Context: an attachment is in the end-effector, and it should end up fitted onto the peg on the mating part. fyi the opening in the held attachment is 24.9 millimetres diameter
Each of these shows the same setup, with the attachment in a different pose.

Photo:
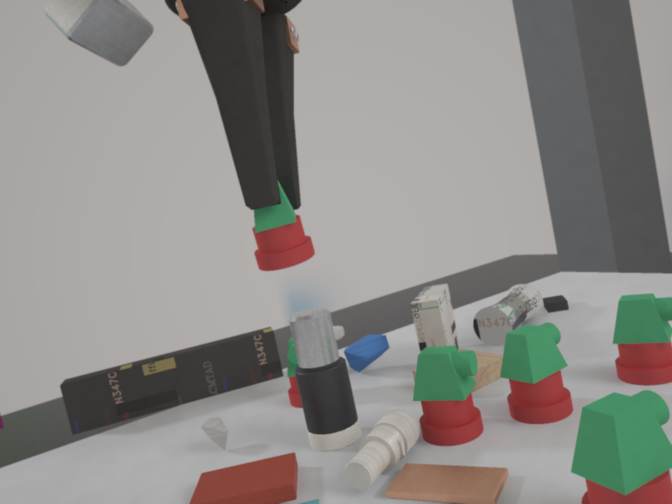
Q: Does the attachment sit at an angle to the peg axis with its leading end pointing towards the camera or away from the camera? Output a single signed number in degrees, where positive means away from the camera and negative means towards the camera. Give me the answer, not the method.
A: 9
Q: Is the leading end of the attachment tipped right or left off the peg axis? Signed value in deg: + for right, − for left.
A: 3
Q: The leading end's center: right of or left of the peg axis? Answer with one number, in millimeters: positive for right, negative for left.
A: -5.4

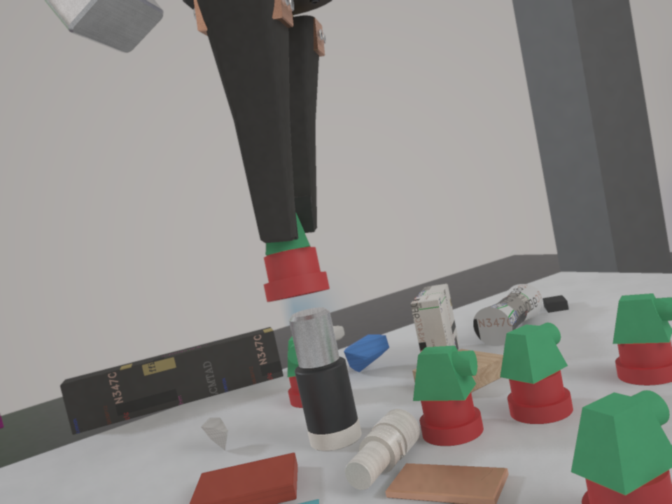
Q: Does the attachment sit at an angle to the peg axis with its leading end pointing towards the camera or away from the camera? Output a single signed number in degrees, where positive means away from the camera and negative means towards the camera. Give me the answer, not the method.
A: -10
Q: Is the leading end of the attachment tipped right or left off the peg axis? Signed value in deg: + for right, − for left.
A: -1
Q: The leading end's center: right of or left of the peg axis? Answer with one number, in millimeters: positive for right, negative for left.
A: -3.2
